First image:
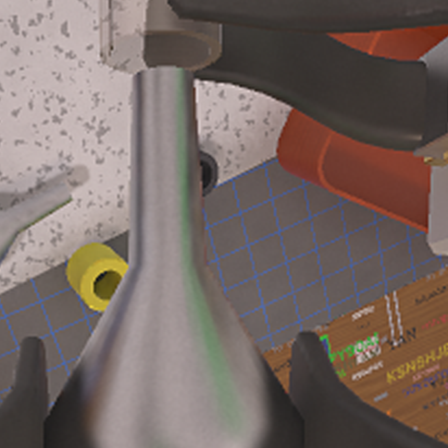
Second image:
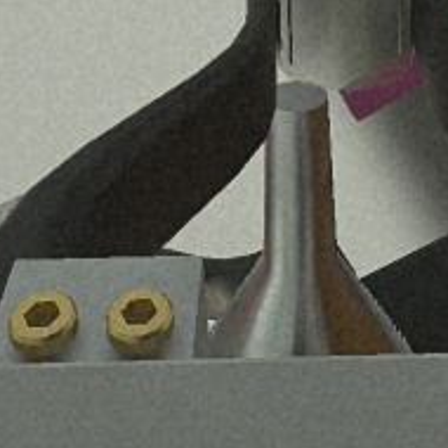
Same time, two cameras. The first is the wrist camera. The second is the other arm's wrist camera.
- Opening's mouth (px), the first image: (160, 54)
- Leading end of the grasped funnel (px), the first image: (163, 78)
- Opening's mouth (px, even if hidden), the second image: (344, 58)

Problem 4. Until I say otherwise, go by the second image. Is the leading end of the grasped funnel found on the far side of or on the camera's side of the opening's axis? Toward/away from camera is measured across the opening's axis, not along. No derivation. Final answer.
Far side

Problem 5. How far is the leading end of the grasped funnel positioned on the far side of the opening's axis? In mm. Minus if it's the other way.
1.0
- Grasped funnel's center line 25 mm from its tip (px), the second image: (299, 222)
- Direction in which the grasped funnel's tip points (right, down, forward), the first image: [-0.02, -1.00, 0.05]
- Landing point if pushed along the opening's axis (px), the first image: (162, 35)
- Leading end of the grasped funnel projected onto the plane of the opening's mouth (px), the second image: (295, 56)
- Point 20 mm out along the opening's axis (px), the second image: (345, 164)
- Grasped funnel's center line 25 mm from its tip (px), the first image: (166, 224)

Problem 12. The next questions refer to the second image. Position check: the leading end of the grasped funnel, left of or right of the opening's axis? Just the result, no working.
Left

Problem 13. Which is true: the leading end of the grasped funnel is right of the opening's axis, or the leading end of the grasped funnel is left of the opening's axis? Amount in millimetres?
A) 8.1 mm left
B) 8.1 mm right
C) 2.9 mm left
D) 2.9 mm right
A
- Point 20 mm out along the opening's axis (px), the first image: (163, 164)
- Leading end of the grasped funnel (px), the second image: (296, 95)
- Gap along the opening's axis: 7.3 mm
